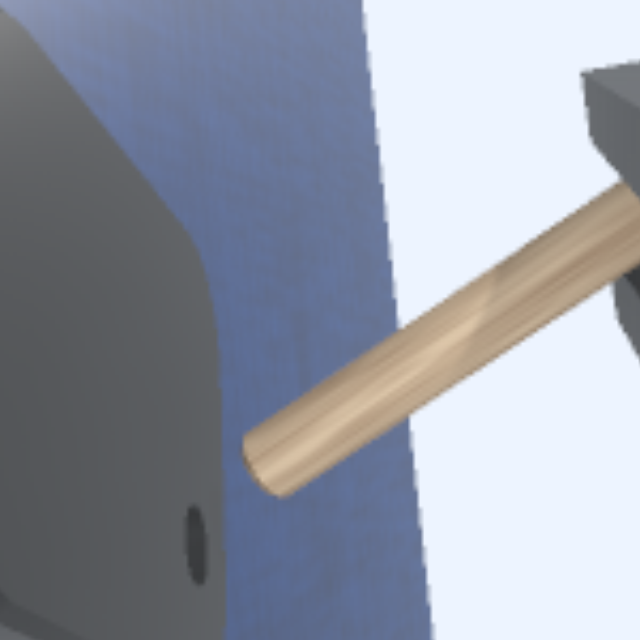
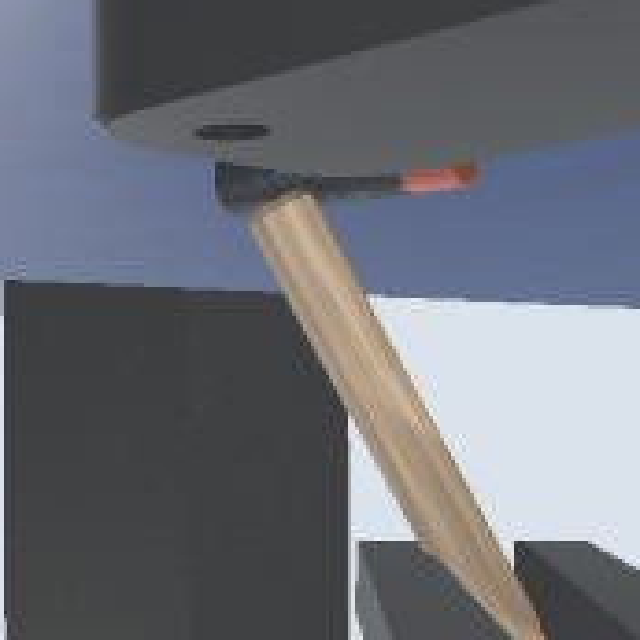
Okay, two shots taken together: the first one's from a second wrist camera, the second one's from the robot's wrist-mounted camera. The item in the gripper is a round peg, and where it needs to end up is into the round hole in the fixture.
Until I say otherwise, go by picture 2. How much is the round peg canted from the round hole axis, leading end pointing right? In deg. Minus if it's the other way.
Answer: -28

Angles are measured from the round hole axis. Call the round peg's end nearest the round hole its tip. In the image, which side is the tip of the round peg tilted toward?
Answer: Left

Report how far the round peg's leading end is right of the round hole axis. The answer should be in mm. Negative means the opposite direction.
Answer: 3

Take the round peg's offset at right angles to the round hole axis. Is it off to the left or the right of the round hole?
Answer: right

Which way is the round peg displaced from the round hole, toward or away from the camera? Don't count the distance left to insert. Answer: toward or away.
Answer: away

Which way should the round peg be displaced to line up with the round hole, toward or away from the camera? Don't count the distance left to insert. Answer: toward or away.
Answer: toward

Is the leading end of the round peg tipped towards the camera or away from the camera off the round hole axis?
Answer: Towards

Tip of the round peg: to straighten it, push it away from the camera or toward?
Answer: Away
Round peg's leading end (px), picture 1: [258, 470]
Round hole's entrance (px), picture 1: [196, 545]
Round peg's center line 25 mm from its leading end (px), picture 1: [567, 263]
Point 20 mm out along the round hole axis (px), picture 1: [501, 524]
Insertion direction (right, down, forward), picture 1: [-0.95, 0.13, 0.27]
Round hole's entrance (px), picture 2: [232, 132]
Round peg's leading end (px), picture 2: [274, 201]
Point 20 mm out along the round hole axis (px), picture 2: [234, 421]
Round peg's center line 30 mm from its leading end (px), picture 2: [473, 570]
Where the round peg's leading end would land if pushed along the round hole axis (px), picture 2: [274, 142]
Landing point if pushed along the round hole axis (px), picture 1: [197, 475]

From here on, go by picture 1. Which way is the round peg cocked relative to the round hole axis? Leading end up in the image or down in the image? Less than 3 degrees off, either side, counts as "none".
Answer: Down

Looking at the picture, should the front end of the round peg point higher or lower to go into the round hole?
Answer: higher

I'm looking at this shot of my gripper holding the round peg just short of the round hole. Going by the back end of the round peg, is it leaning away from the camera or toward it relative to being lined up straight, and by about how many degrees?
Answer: Toward the camera, 11°
